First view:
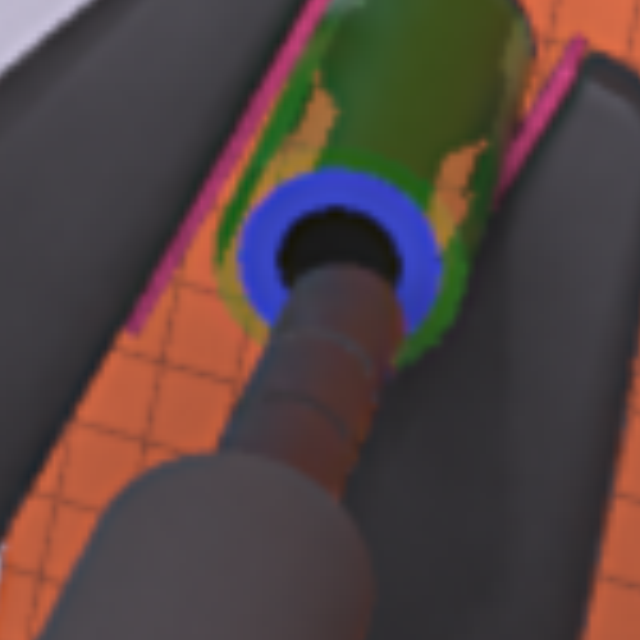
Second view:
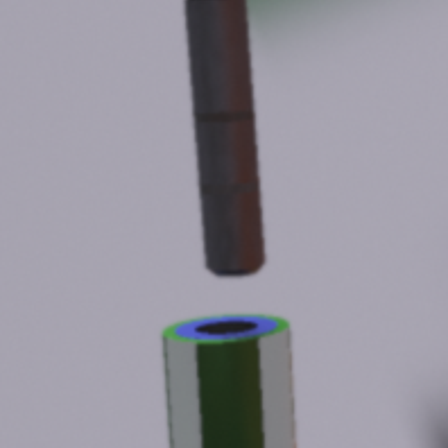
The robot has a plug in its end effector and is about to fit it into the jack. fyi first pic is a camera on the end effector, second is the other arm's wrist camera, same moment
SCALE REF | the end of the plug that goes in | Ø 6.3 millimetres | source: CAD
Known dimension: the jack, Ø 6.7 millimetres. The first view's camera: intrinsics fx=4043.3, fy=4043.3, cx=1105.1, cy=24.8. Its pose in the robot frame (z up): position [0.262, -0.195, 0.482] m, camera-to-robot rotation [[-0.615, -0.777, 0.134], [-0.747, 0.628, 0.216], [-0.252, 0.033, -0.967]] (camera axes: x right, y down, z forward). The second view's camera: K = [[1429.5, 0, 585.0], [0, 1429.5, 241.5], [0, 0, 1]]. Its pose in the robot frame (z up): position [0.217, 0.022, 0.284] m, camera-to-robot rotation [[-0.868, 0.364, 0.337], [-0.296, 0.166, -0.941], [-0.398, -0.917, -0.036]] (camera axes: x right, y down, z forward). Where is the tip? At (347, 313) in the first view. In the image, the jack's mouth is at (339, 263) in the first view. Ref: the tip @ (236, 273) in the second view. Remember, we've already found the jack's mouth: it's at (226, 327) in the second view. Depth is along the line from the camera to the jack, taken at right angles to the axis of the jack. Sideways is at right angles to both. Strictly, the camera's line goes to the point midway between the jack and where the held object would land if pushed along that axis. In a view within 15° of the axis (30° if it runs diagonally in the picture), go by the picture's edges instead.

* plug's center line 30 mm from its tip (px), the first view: (229, 581)
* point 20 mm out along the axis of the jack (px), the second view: (215, 142)
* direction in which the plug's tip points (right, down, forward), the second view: [0.03, 0.99, 0.17]
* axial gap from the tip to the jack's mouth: 5.8 mm
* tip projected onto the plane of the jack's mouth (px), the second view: (239, 326)
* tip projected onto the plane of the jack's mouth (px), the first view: (364, 268)
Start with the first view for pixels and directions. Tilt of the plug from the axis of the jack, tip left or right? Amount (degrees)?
right, 1 deg
